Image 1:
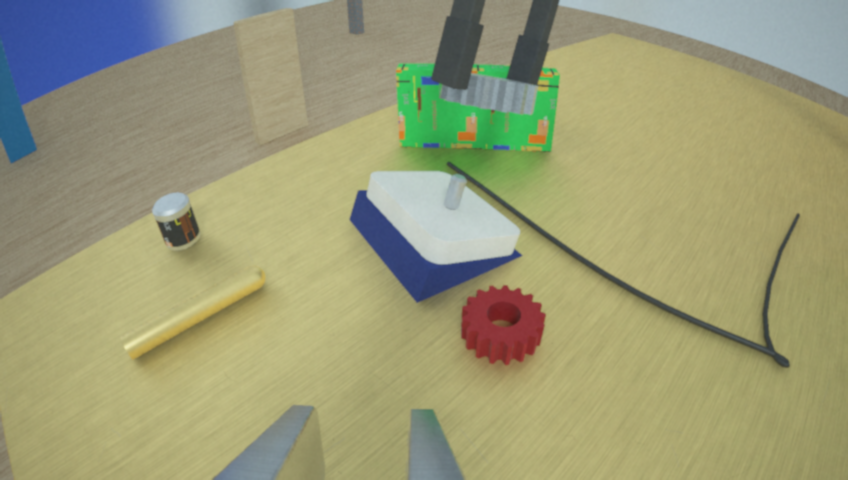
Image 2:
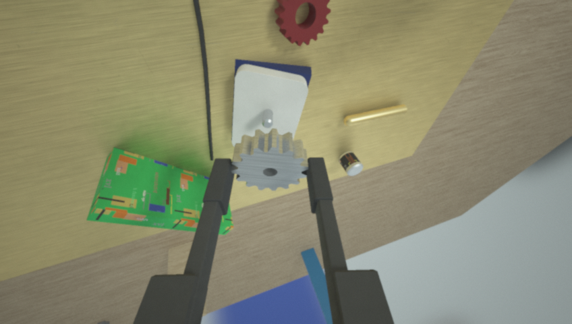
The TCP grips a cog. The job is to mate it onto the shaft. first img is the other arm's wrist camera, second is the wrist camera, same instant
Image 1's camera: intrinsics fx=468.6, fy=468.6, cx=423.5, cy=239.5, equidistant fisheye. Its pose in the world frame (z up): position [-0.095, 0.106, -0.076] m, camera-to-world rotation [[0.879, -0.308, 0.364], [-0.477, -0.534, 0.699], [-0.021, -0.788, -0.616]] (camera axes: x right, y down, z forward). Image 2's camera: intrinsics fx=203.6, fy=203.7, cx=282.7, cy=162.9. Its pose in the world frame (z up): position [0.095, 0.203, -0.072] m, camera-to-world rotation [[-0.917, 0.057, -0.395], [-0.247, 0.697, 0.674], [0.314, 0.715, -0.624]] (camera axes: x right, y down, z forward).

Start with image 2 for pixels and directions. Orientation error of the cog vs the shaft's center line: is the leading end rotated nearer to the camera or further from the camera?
nearer
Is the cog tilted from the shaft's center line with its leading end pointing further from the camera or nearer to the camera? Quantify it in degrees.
9 degrees nearer
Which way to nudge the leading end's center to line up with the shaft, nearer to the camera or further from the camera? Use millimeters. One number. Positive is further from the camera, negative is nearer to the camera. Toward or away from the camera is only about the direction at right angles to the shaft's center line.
7.0
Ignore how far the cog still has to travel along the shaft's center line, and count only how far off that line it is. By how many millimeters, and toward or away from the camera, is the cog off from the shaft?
7.0 mm toward the camera.
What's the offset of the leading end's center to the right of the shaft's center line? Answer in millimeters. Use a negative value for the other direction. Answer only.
3.3
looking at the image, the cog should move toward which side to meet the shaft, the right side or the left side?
the left side
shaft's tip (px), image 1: (459, 176)
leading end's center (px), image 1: (486, 104)
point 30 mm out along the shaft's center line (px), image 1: (473, 128)
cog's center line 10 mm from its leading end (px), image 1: (489, 86)
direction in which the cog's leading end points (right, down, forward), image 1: [-0.14, 0.91, 0.38]
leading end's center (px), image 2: (270, 154)
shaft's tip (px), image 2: (267, 124)
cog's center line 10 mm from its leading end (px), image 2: (270, 165)
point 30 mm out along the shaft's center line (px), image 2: (266, 146)
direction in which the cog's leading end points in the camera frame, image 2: [-0.02, -0.80, 0.59]
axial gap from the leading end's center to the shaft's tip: 46.6 mm
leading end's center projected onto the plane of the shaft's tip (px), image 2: (271, 118)
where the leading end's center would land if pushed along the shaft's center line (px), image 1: (463, 182)
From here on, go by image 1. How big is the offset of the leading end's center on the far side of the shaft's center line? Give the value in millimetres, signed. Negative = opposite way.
-7.1
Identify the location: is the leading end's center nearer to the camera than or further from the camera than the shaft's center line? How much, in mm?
7.1 mm nearer
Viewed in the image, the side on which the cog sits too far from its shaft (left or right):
Right
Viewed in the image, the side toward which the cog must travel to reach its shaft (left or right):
Left
